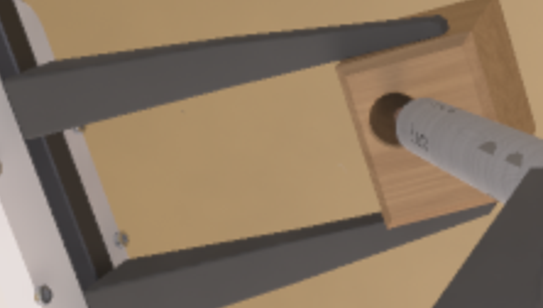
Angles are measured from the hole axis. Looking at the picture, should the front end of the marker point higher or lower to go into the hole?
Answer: higher

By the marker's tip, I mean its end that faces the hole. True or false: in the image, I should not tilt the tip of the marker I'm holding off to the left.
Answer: True

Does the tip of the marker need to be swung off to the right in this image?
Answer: Yes.

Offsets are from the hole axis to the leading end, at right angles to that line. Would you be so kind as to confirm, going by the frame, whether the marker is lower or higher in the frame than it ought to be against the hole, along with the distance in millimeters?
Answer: Higher, 1.8 mm

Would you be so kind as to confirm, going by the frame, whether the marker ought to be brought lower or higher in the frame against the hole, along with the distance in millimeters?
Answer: Lower, 1.8 mm

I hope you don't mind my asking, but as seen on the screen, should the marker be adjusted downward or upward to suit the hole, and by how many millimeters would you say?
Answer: Downward, 1.8 mm
